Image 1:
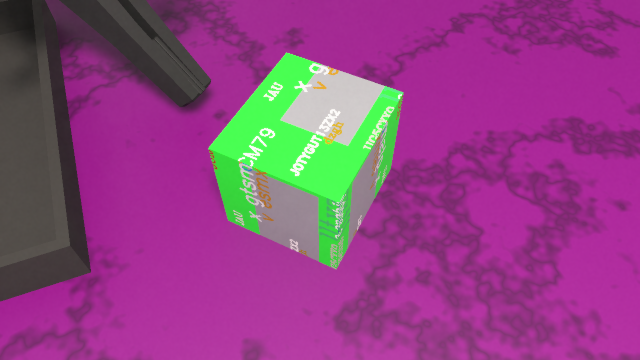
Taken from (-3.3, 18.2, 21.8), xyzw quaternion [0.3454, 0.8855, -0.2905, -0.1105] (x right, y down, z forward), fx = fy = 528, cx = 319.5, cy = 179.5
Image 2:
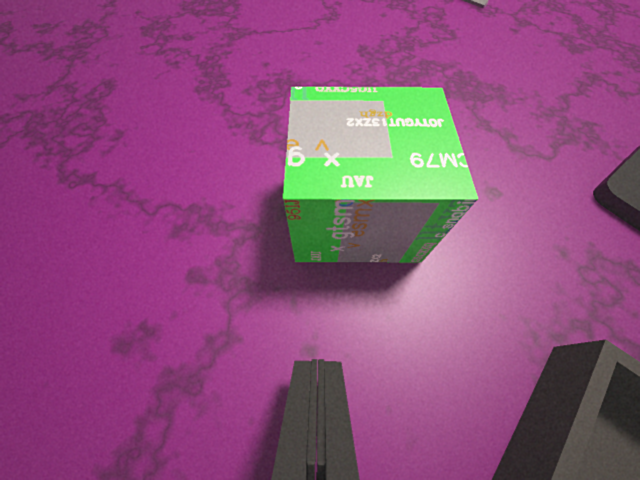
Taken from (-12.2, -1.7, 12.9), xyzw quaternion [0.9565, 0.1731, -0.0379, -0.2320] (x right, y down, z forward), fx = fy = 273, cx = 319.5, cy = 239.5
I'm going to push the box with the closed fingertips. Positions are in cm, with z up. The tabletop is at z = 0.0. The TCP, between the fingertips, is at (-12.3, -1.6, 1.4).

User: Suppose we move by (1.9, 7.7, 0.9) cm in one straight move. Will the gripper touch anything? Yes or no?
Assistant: Yes
